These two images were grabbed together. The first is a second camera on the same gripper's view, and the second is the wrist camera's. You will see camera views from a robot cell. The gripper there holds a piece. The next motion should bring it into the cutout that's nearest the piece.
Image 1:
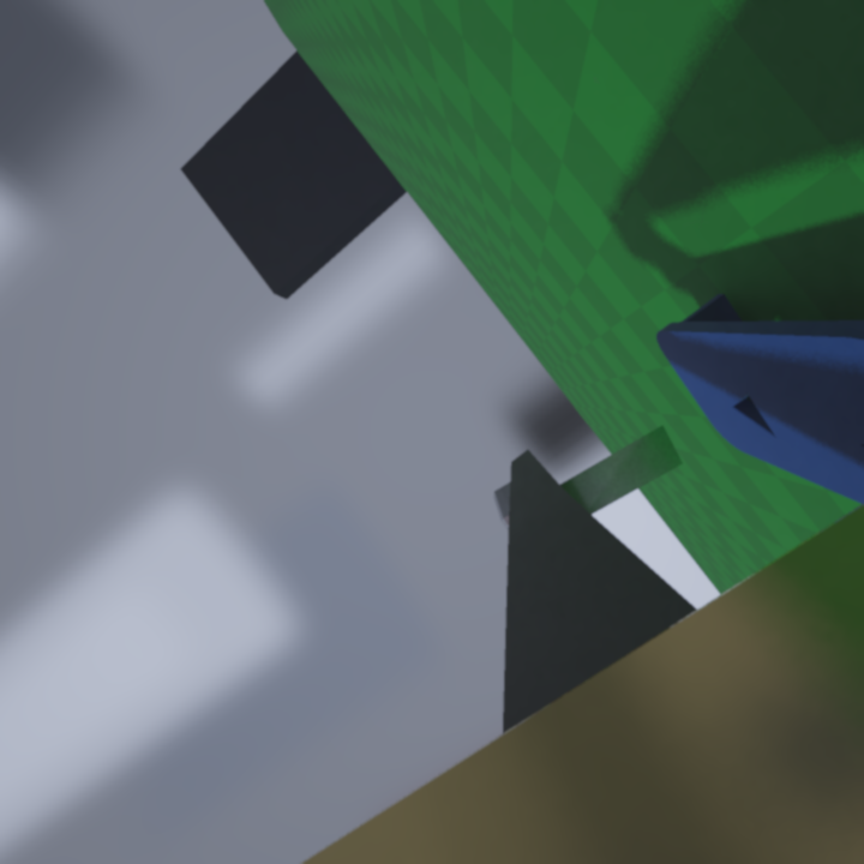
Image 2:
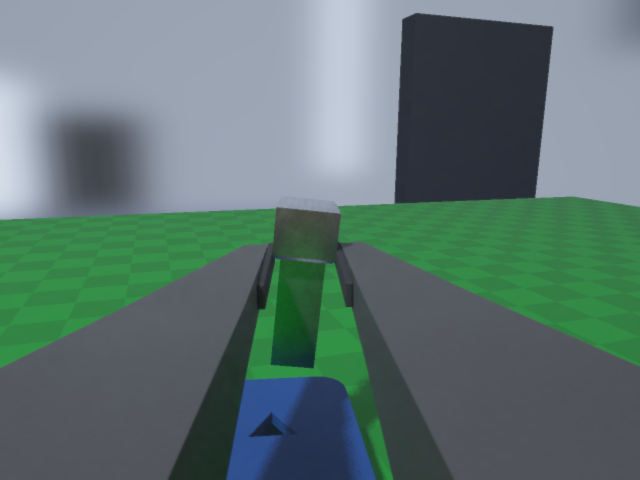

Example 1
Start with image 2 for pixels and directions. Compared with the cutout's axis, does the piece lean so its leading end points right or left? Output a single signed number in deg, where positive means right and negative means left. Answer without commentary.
-6

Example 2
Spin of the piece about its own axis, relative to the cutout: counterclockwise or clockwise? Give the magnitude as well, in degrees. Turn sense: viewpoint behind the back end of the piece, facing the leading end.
5° clockwise

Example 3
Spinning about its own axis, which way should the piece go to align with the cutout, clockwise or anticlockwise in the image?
It should go anticlockwise.

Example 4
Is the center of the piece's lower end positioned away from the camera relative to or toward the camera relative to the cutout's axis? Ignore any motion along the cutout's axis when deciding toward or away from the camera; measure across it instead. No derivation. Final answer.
away

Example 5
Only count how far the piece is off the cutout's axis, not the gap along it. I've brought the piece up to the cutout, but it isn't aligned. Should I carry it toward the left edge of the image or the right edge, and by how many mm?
The left edge, 6 mm

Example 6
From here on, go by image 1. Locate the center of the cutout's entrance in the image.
(751, 412)

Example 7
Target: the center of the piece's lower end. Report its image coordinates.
(666, 440)

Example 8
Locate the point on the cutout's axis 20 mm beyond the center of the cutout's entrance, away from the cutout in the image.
(683, 458)

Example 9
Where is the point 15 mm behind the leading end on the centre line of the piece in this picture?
(615, 468)

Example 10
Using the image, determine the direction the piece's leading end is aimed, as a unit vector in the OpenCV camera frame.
[0.84, -0.52, -0.15]

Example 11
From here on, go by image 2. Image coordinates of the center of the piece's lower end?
(292, 361)

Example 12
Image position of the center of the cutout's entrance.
(272, 426)

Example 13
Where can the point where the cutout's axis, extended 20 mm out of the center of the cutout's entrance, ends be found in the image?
(271, 366)

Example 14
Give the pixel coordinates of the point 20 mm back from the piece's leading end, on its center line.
(298, 297)

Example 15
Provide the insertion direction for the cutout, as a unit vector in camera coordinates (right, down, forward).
[-0.01, 0.98, 0.22]

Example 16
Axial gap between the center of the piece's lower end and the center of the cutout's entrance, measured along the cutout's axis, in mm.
20 mm

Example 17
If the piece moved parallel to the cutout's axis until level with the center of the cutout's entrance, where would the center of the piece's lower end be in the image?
(292, 422)

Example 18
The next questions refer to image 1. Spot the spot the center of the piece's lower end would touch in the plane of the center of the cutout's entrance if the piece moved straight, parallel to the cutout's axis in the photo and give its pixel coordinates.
(734, 393)

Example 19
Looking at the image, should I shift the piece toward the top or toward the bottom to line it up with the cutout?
Shift it toward the bottom of the image.
